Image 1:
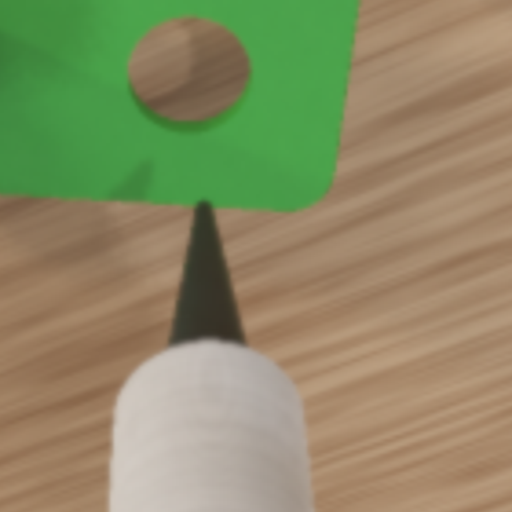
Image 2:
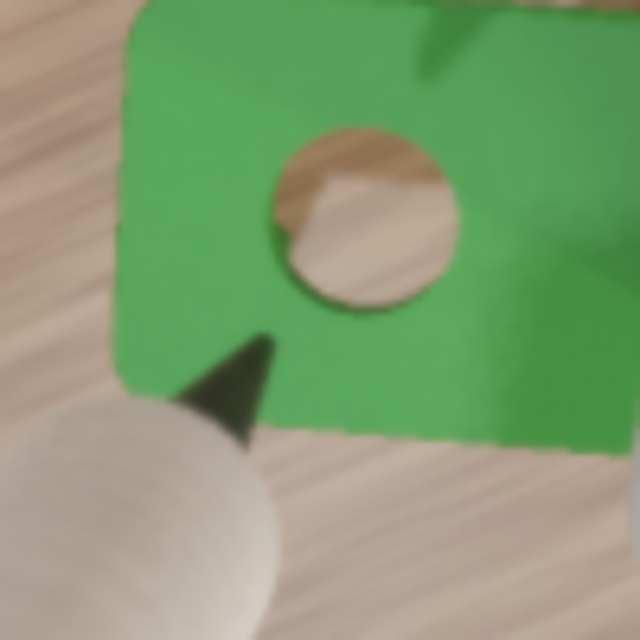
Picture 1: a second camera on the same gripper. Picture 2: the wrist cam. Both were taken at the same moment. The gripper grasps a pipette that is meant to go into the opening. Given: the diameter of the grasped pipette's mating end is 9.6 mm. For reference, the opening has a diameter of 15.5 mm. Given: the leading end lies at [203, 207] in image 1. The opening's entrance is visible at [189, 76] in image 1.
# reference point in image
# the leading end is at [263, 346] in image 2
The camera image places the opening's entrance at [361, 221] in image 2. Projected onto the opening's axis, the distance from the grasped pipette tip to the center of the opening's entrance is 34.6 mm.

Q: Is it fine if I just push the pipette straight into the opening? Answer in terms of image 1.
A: Yes. It's lined up and straight, so guide it straight in.
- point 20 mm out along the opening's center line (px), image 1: [191, 150]
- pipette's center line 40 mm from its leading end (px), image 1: [209, 431]
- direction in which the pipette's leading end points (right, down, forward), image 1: [0.00, -0.60, 0.80]
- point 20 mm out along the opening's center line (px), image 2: [317, 284]
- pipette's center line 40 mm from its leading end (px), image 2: [121, 552]
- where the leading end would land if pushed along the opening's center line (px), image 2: [347, 229]
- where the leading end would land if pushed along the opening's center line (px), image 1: [198, 72]
